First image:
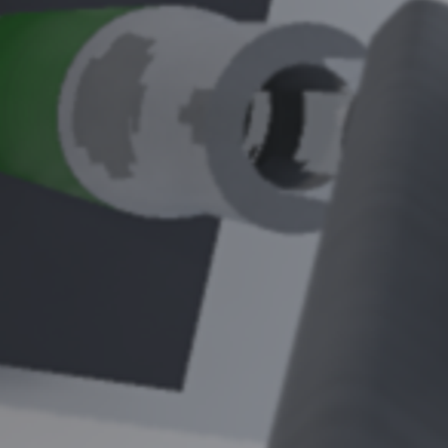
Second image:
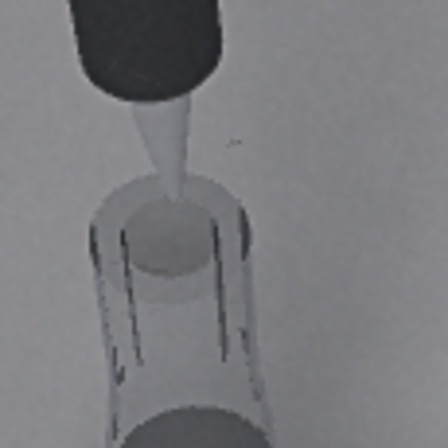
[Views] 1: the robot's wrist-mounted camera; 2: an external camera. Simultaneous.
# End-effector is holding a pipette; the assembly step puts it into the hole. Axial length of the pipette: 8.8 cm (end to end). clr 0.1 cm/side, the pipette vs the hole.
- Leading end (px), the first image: (344, 115)
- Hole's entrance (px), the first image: (302, 126)
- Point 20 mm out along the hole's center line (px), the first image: (390, 137)
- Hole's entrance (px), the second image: (169, 237)
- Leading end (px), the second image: (175, 195)
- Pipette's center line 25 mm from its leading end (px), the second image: (145, 15)
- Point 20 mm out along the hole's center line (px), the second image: (156, 109)
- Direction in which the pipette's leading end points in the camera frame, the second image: [0.04, 0.53, 0.85]
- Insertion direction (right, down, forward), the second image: [0.00, 0.49, 0.87]
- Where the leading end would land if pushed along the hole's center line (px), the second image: (179, 244)
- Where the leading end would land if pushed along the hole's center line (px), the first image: (312, 112)

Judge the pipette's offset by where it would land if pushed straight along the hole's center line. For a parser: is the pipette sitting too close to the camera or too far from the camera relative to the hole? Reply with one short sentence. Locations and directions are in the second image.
It is too close to the camera.

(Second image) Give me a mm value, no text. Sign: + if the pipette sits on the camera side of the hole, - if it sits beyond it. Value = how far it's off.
0.9

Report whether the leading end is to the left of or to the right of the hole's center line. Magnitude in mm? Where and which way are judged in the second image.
Right, 0.9 mm

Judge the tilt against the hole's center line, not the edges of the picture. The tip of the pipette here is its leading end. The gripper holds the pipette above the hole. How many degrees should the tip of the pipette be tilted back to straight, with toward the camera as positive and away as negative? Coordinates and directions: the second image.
-3°

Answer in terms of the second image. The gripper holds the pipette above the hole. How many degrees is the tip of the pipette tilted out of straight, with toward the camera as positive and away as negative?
+3°

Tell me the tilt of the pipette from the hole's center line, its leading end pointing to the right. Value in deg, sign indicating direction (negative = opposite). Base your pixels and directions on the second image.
2

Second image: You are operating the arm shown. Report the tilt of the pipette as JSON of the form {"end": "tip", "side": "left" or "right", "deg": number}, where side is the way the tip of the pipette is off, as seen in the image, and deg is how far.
{"end": "tip", "side": "right", "deg": 2}
